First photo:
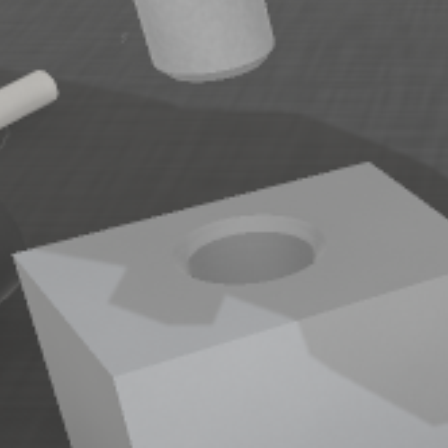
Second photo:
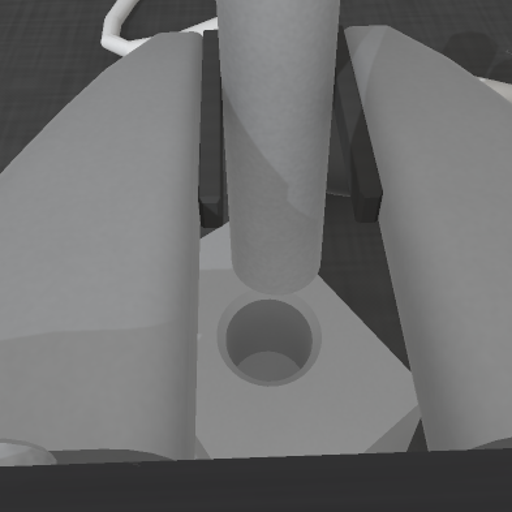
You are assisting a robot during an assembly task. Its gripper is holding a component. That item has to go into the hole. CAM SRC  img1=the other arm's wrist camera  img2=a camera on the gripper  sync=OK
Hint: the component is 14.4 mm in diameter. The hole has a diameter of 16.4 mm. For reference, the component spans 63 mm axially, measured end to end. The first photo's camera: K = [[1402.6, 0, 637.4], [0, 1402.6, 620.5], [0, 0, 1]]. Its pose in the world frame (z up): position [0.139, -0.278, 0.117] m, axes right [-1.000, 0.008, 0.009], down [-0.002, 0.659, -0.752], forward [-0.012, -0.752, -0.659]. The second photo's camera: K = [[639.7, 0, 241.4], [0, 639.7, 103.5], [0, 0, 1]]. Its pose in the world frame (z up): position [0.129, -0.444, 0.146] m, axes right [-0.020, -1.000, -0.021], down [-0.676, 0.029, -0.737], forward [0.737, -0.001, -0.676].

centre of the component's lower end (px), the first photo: (217, 63)
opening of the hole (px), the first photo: (249, 248)
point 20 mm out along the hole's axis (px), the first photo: (220, 94)
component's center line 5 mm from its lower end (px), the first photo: (205, 20)
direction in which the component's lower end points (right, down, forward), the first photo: [0.08, 0.75, 0.66]
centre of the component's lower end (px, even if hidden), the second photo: (275, 262)
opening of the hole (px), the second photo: (269, 334)
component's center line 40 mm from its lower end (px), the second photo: (277, 56)
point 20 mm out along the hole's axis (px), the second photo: (270, 274)
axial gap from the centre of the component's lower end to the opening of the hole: 23.4 mm
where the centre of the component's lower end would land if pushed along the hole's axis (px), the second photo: (274, 333)
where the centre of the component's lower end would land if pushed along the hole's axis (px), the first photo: (250, 245)
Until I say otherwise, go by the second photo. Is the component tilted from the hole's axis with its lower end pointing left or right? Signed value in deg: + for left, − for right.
-1
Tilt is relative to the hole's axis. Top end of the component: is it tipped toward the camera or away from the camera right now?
away
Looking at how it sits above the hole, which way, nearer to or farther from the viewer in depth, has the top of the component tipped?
Away from the viewer
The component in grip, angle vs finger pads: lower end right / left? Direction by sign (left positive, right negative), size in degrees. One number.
0
